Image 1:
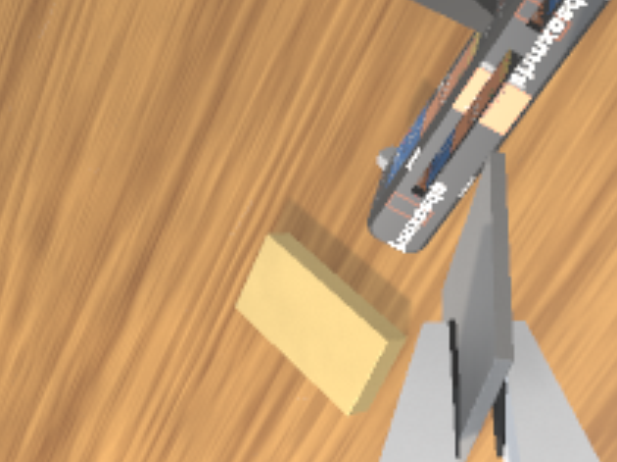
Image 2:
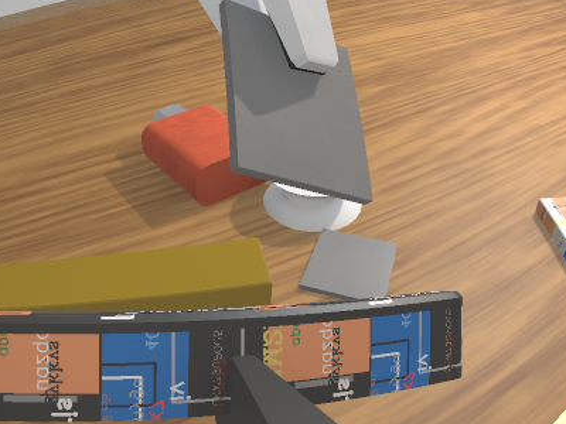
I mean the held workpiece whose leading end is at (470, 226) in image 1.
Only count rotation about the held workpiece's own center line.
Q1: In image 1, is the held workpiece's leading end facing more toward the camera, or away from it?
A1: away

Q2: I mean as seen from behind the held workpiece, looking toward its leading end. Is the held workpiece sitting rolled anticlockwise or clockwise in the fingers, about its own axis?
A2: clockwise

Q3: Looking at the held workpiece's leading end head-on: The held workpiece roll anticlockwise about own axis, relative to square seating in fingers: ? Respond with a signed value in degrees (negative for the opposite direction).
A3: 12

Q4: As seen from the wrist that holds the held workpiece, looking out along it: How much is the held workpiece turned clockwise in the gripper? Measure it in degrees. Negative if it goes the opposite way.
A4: 12

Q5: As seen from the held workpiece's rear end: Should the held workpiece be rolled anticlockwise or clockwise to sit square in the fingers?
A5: anticlockwise
